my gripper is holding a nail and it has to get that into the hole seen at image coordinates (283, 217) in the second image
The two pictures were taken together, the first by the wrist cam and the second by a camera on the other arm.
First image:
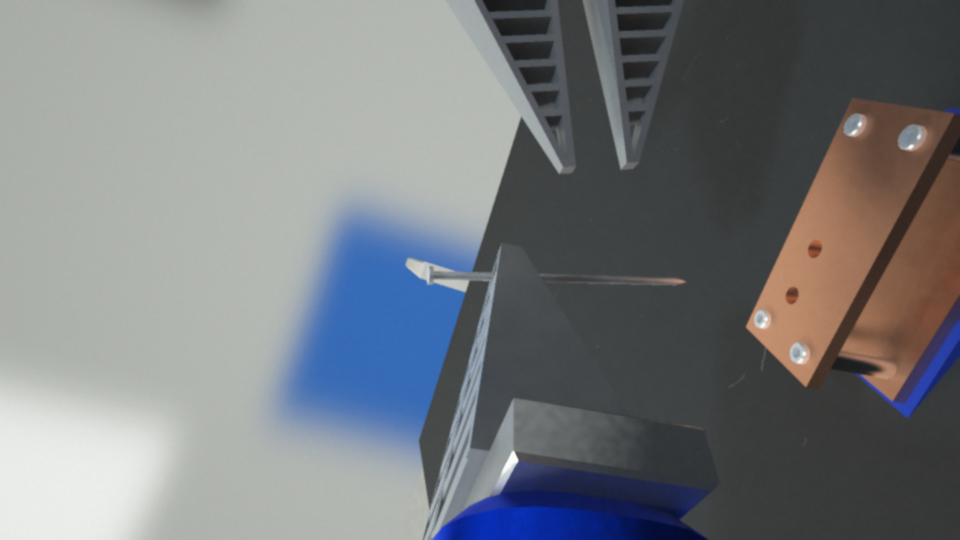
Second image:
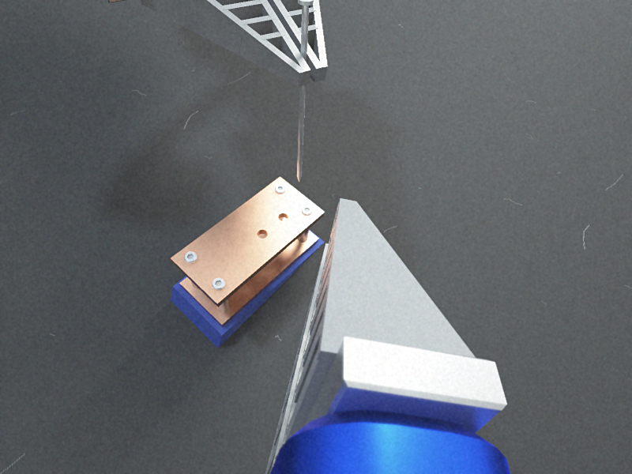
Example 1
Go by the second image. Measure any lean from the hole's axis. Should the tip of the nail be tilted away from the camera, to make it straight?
Yes
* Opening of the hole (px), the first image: (792, 295)
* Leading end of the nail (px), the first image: (685, 281)
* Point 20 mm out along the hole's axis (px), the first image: (716, 281)
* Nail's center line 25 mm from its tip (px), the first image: (591, 279)
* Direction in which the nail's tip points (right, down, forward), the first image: [0.98, 0.03, 0.22]
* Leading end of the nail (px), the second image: (299, 181)
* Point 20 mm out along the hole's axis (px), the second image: (285, 187)
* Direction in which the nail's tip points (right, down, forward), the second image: [-0.06, 0.67, 0.74]
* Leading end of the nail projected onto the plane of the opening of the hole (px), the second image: (294, 218)
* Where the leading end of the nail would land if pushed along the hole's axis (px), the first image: (777, 298)
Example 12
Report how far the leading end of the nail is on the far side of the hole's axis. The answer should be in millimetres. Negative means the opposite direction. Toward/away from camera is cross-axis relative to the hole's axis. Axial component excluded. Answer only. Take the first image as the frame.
4.7
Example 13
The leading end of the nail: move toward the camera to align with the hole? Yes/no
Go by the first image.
Yes
